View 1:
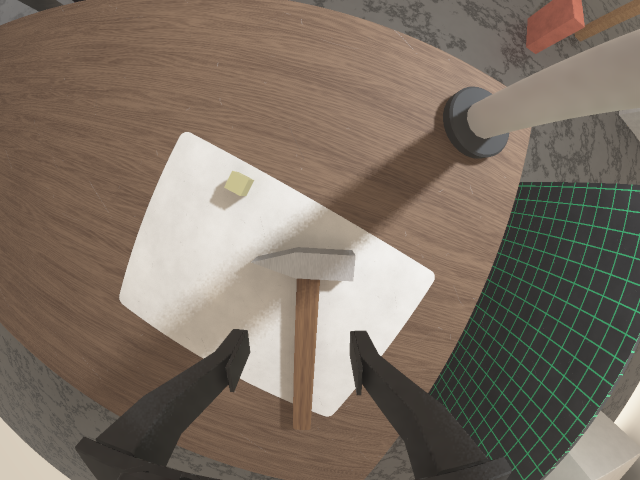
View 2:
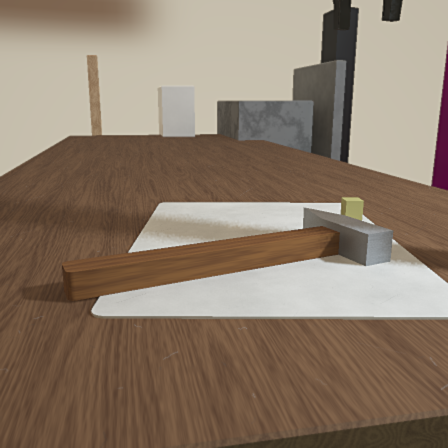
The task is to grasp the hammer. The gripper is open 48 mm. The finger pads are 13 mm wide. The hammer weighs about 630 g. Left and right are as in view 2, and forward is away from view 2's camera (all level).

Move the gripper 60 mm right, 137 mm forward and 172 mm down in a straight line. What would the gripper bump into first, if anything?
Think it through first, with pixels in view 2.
Path of the gripper's tip: [364, 25] to [370, 193]
Height above the table: 200 mm to 28 mm
Nothing is in the way.
Answer: Nothing
